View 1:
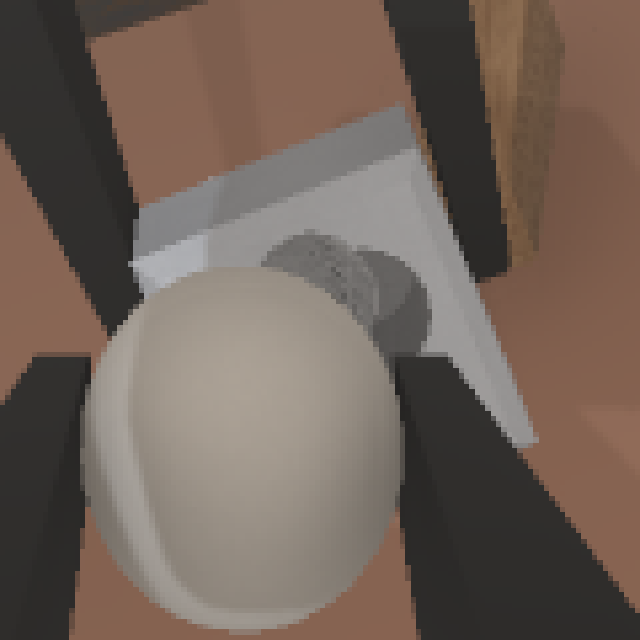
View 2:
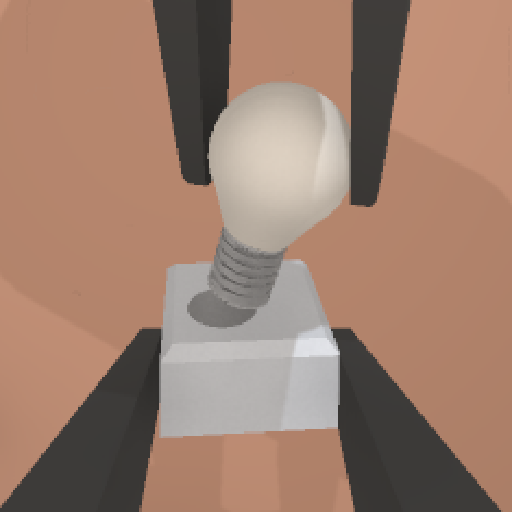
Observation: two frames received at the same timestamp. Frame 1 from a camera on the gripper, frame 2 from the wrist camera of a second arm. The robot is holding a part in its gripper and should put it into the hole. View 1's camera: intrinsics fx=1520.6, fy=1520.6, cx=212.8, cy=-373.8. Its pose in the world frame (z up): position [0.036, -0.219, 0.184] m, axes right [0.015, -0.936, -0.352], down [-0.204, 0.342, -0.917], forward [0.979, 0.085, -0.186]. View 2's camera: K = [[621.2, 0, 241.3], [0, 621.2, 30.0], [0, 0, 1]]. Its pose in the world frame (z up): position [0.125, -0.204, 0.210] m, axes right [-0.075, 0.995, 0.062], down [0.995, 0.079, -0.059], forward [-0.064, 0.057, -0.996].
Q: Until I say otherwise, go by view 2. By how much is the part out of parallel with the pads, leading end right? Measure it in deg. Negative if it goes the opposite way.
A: -16

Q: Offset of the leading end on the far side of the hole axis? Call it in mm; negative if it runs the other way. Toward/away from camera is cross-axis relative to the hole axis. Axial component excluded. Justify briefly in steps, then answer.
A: View 2: leading end at (238, 288), hole at (222, 306)
View 1: leading end at (319, 292), hole at (363, 315)
Let g be the gap along the axis, d the offset away from view 2's camera, and s the offset to the right in view 2
s ≈ 2.9 mm
In view 2 it looks 2.9 mm out along the axis: 0.86 g + 0.52 d - 0.01 s = 2.9
In view 1 it looks -2.7 mm out along the axis: 0.42 g + 0.9 d + 0.11 s = -2.7
Solving: g = 7.6 mm, d = -6.9 mm
Answer: -6.9

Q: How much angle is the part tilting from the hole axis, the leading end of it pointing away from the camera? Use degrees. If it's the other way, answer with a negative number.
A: 5

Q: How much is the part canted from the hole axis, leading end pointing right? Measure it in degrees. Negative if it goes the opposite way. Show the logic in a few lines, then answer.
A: Leading end at (238, 288)
30 mm back along its center line: (287, 137)
If it were straight, that would be at (239, 126)
The difference has a component of 46.7 px right
At about 5.82 px/mm, that's 46.7 / 5.82 = 8.0 mm
Its tail end leans asin(8.0 / 30) = 15° that way, so its leading end points left
Answer: -15

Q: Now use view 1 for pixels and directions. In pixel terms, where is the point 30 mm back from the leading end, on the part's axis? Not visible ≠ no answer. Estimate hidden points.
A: (230, 461)

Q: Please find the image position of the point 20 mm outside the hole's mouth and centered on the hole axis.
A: (384, 421)

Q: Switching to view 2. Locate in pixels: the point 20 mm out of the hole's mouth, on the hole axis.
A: (222, 207)

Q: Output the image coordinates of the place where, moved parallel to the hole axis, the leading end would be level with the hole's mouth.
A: (237, 328)

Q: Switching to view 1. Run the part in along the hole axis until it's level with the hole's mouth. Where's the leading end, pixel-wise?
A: (314, 258)

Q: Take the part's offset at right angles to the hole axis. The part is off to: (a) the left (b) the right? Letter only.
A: a

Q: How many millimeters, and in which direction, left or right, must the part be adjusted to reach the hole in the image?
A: 3.9 mm, right
